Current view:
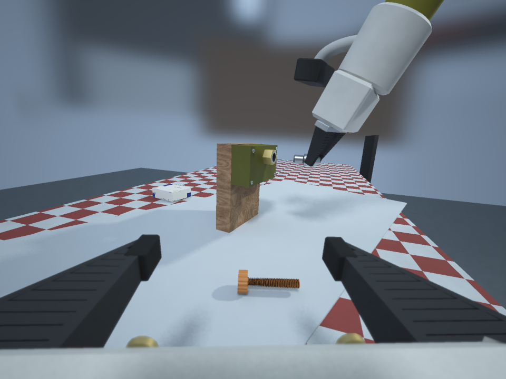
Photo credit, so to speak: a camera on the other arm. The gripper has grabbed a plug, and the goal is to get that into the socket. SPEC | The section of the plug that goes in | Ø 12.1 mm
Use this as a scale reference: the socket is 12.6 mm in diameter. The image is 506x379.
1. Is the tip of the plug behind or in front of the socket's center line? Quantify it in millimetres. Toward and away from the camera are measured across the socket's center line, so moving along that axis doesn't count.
Hard to tell from this view: somewhere between 1.0 mm in front and 16.0 mm behind. A closer look or another angle would help.

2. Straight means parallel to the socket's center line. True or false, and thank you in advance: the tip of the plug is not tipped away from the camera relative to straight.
True

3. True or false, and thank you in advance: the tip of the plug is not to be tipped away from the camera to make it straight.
False

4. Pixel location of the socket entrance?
(274, 157)

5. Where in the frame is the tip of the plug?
(293, 158)

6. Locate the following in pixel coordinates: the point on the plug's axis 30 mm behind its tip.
(315, 160)

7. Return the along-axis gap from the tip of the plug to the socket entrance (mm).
26.1 mm

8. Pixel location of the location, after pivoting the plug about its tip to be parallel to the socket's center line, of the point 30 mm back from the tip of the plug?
(315, 160)

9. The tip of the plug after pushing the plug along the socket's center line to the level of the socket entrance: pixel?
(275, 157)
